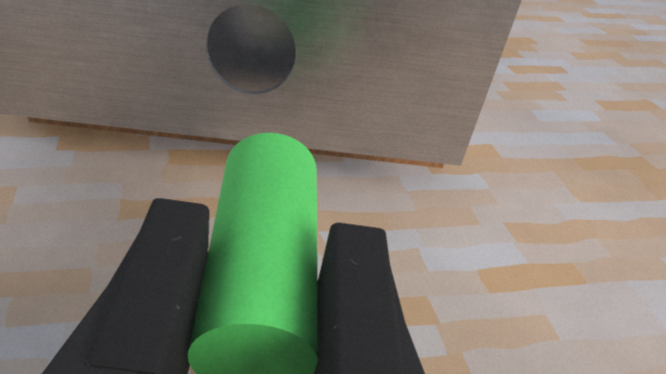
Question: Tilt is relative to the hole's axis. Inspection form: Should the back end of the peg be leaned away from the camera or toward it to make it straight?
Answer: The back end should be leaned 2.0° toward the camera.
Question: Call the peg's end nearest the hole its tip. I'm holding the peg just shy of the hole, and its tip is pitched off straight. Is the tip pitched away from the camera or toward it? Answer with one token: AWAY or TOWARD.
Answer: TOWARD
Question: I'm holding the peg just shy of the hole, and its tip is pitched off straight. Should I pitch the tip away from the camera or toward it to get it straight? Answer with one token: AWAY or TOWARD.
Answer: AWAY
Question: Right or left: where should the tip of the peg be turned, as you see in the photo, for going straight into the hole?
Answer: right
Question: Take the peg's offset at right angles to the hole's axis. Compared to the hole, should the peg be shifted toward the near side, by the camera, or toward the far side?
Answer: Toward the near side, 9.1 mm.
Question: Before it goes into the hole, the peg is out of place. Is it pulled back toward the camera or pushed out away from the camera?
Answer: Pushed out
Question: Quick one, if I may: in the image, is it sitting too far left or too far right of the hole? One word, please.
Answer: right
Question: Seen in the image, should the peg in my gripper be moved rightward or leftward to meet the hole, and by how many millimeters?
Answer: Leftward, 12.1 mm
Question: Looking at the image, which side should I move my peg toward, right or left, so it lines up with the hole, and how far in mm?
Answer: Left, 12.1 mm
